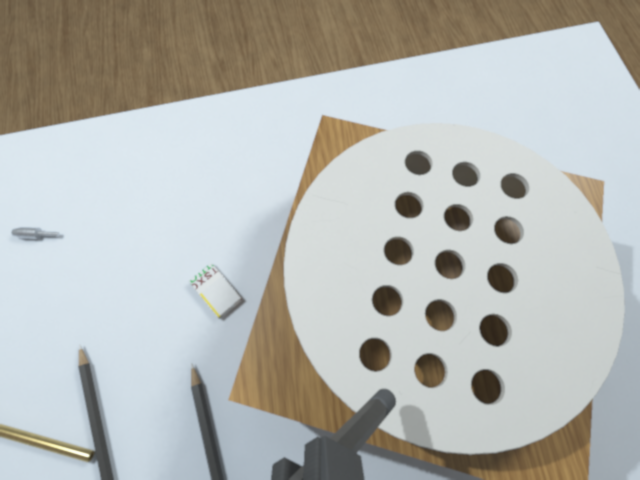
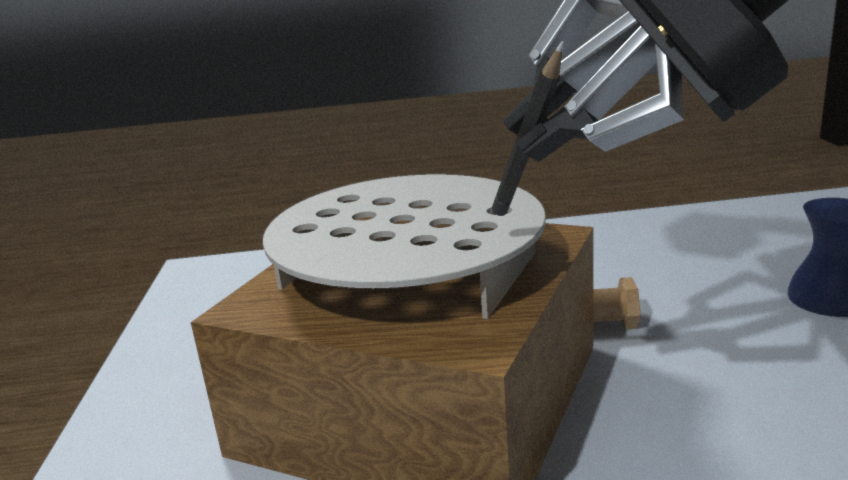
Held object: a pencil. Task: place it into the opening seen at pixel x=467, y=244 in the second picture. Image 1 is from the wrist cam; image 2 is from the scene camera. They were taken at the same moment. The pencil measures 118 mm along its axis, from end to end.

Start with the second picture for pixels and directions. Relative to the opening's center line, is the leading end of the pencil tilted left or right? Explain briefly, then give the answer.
Leading end at [499, 210]
50 mm back along its center line: [522, 149]
If it were straight, that would be at [494, 121]
The difference has a component of 23.9 px right
At about 1.98 px/mm, that's 23.9 / 1.98 = 12.1 mm
Its rear end leans asin(12.1 / 50) = 14° that way, so its leading end points left
=> left
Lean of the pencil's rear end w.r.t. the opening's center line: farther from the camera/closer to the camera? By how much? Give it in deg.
32° closer
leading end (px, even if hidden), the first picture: [386, 398]
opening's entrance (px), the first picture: [375, 354]
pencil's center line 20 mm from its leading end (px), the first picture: [368, 418]
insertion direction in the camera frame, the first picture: [0.00, 0.32, 0.95]
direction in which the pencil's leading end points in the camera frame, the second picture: [-0.15, 0.58, 0.80]
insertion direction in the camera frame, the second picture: [0.08, 0.92, 0.38]
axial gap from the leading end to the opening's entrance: 19.5 mm
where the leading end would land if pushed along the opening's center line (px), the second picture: [500, 243]
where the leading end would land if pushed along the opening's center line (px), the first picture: [379, 395]
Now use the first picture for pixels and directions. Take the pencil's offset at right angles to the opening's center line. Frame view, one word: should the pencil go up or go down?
up
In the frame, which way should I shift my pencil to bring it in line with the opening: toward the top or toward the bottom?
top
